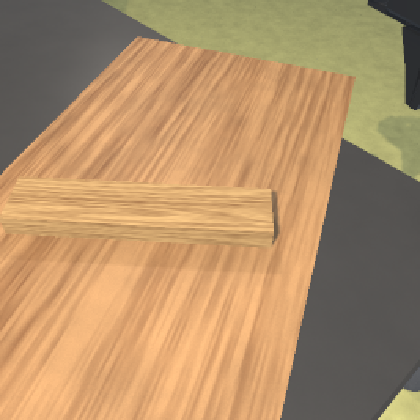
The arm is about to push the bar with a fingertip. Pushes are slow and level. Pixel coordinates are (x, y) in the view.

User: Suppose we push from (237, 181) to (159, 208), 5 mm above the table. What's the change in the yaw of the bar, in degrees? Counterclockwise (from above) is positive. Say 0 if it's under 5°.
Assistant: -15
